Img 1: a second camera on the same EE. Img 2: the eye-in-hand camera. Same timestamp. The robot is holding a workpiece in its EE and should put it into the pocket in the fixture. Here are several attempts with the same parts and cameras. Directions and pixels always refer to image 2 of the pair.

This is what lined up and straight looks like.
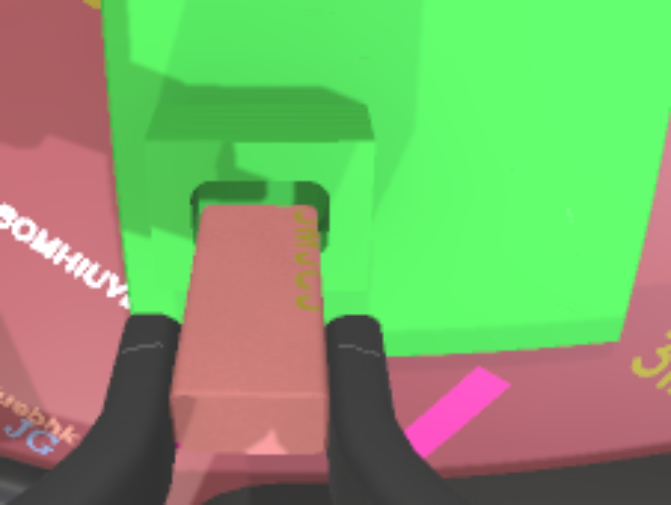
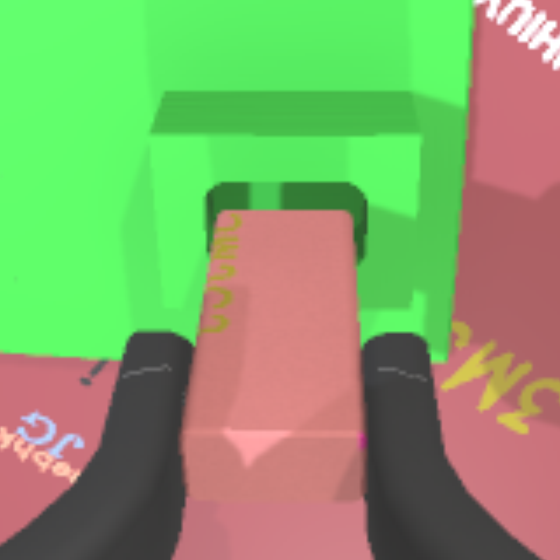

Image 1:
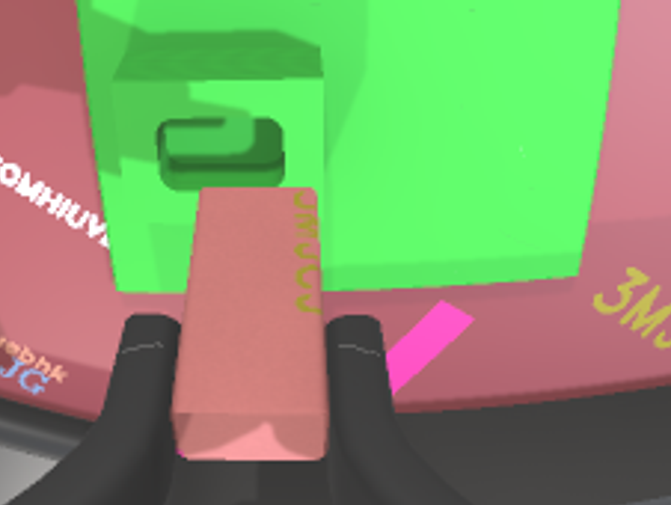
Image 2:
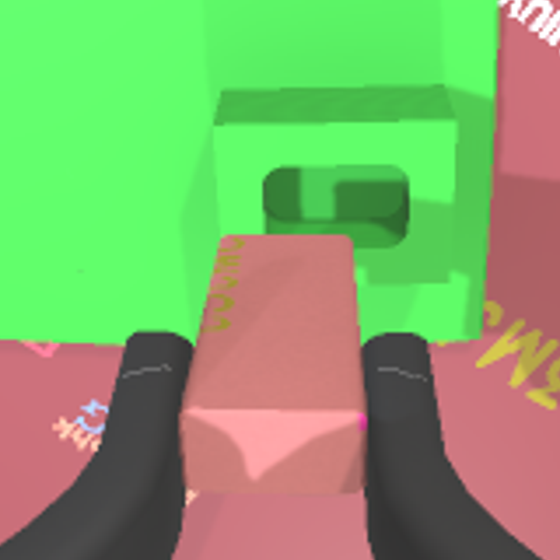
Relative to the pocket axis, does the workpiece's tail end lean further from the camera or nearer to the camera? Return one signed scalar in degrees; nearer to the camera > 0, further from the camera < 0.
6

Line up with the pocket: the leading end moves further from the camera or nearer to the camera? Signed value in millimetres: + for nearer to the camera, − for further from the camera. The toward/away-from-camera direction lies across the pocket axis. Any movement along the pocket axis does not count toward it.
0
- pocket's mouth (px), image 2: (336, 208)
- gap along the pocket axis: 17 mm

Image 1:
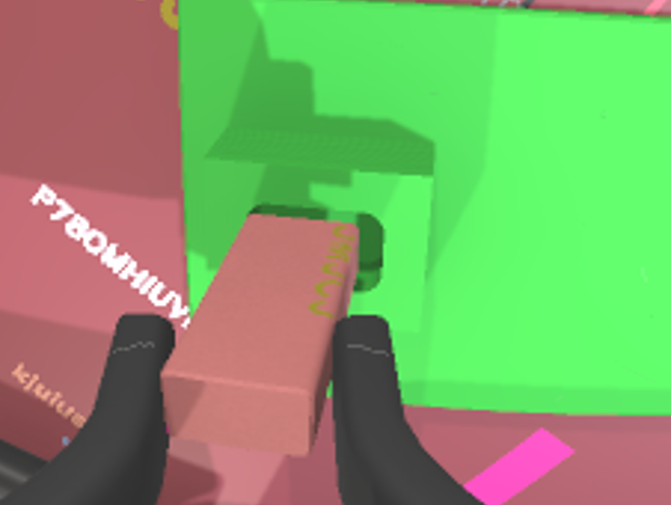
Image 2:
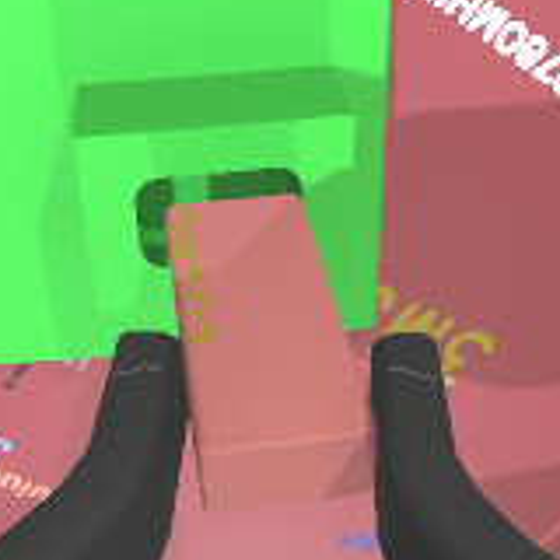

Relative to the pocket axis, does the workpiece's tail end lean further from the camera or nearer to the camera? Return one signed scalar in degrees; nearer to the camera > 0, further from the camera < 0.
0

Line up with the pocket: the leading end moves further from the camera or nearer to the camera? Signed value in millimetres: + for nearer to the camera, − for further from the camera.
1
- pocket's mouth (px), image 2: (220, 219)
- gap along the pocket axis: 1 mm

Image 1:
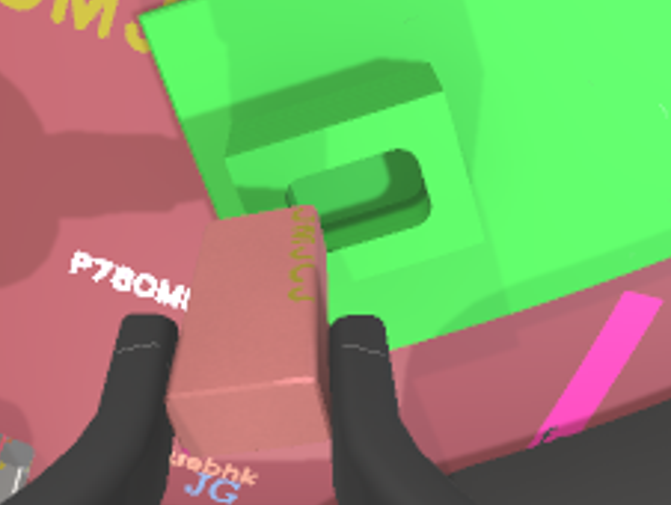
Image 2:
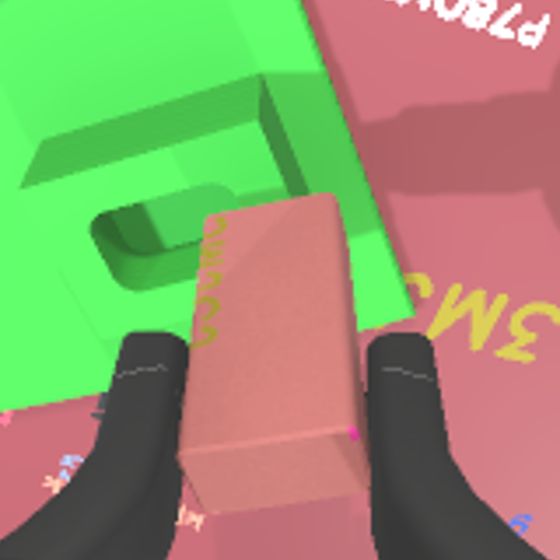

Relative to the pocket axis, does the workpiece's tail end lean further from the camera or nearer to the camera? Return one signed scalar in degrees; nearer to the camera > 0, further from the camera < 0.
0

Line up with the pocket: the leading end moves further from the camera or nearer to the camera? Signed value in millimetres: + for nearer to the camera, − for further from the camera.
-6
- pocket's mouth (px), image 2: (172, 239)
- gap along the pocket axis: 4 mm

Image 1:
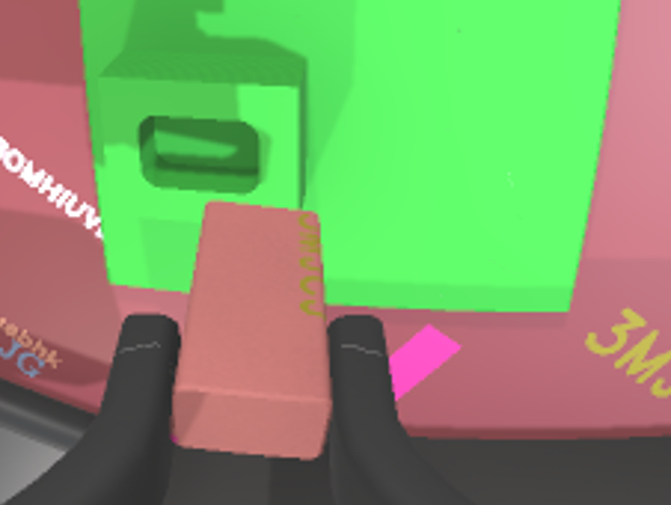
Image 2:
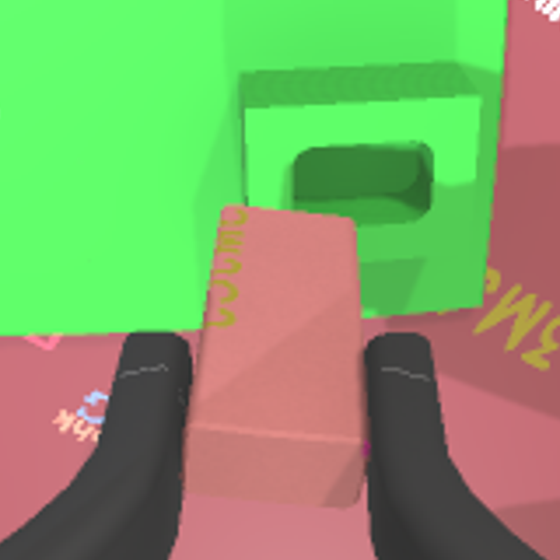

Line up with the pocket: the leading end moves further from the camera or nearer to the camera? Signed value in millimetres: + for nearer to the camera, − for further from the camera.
-6
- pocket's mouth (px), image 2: (363, 186)
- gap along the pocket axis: 19 mm

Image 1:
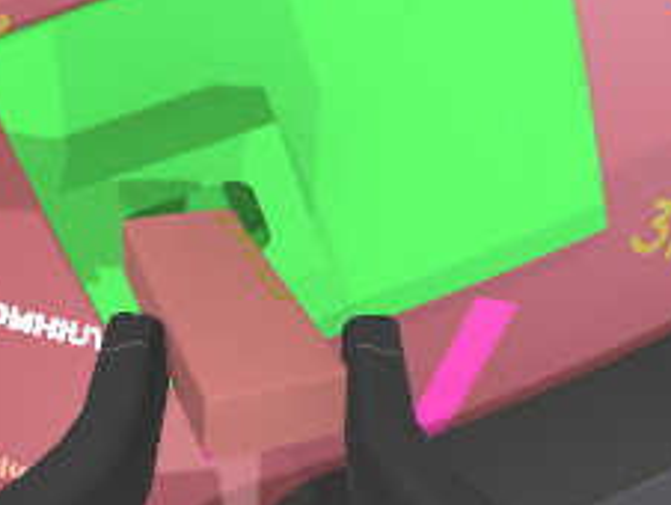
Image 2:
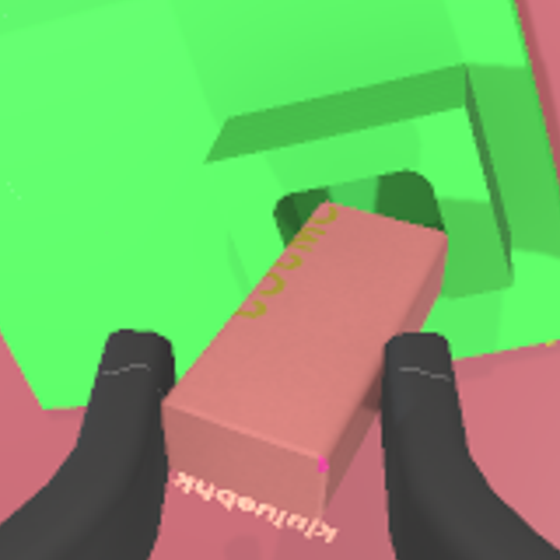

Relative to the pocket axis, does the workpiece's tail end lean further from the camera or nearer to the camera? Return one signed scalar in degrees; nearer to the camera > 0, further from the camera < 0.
-2

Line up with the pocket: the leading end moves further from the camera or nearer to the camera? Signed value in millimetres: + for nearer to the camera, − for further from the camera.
0
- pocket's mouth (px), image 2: (360, 228)
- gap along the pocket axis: 3 mm
